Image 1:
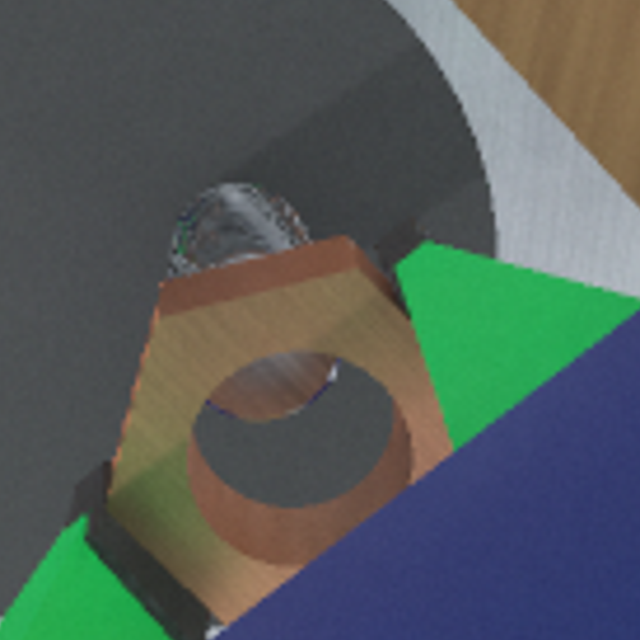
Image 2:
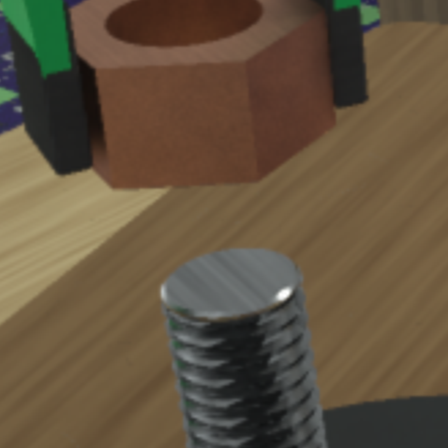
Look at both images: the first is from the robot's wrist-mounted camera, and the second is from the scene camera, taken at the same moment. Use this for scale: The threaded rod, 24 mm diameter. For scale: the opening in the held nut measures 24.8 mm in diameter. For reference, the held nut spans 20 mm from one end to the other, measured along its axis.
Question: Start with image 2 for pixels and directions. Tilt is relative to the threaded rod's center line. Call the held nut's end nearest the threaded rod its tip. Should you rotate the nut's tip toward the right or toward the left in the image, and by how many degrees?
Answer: Toward the right, 2°
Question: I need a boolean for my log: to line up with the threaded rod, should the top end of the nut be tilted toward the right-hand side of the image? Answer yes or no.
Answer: no
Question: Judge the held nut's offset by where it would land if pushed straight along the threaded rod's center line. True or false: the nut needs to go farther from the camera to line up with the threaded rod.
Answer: False
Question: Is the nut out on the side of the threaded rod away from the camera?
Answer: Yes
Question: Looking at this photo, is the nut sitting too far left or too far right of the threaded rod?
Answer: It's sitting too far left.
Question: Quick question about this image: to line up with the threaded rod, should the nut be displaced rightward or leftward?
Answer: It should be displaced rightward.
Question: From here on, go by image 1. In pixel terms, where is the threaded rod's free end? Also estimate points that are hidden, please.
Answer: [259, 339]
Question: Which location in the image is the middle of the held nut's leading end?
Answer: [292, 410]
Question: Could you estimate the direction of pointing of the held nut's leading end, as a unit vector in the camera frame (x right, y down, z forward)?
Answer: [0.00, -0.29, 0.96]
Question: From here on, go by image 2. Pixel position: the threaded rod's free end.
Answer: [230, 279]
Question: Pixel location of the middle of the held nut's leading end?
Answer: [199, 134]
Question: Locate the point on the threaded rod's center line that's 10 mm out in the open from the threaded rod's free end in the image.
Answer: [221, 225]
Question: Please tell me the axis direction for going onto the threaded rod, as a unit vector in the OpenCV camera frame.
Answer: [0.08, 0.89, 0.45]
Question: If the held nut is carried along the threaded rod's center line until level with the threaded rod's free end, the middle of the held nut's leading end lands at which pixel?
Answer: [221, 270]
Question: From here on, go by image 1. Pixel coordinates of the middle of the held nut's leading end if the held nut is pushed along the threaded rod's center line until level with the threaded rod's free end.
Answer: [278, 359]
